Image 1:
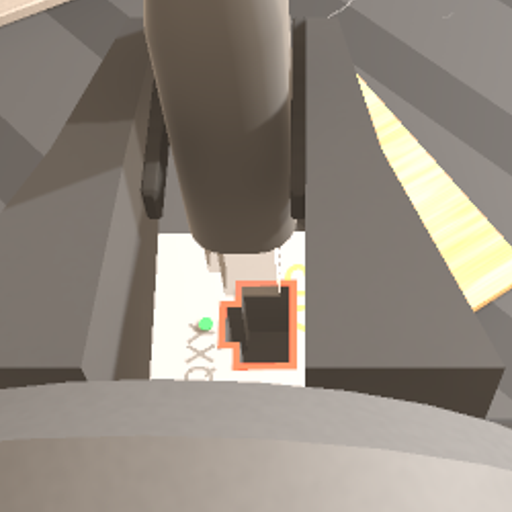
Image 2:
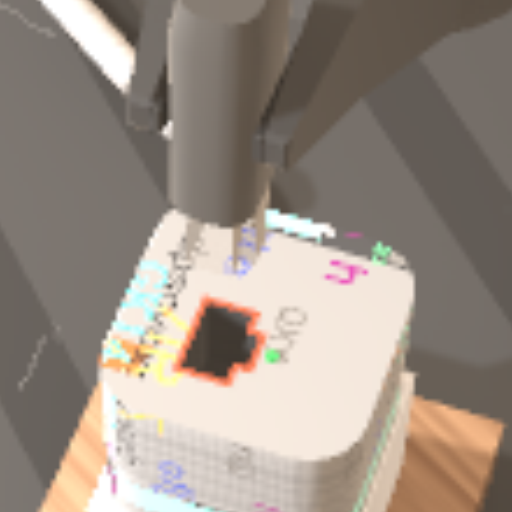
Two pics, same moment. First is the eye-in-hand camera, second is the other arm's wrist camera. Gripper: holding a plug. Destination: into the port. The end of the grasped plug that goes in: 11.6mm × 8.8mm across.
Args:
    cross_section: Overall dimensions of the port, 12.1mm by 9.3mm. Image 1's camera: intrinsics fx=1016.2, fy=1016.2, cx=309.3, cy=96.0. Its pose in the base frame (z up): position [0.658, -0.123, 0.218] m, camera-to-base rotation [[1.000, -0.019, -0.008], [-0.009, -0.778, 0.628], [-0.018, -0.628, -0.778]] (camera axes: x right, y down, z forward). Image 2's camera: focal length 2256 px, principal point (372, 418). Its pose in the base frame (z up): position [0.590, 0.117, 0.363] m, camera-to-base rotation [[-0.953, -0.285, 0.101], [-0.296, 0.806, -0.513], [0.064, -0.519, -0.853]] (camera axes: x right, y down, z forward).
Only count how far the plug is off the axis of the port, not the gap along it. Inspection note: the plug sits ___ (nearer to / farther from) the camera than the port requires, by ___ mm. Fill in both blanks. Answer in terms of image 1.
Nearer to, 1.9 mm
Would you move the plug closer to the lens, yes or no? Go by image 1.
No
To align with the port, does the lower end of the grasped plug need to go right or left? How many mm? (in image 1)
0.4 mm right
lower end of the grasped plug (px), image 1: (254, 255)
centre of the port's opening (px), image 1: (265, 323)
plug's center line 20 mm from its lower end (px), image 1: (241, 163)
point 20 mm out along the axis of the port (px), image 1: (257, 253)
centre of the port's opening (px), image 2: (216, 340)
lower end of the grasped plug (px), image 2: (223, 240)
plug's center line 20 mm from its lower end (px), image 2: (226, 151)
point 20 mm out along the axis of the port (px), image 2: (217, 262)
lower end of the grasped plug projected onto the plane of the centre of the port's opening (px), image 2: (222, 330)
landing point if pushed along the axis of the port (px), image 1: (263, 336)
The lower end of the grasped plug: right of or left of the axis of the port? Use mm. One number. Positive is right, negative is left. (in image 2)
0.8
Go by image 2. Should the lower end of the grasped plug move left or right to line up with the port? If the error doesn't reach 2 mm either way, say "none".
none
